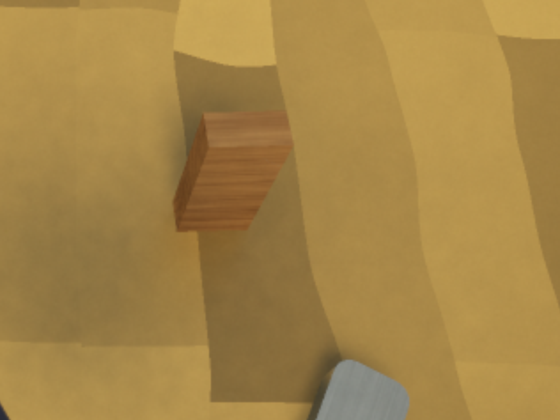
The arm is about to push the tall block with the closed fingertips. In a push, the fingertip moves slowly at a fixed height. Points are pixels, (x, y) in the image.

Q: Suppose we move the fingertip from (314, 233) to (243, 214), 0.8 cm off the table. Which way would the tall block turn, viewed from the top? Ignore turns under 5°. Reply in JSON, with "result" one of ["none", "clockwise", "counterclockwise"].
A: {"result": "none"}
